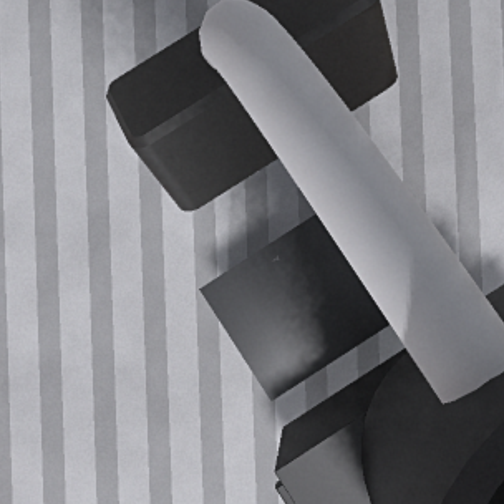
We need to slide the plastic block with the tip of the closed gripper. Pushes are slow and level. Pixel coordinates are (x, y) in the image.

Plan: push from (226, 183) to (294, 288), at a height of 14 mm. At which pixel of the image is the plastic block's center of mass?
(301, 300)

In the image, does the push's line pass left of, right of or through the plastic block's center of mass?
Through it

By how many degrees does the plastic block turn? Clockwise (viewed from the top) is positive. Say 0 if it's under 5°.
0
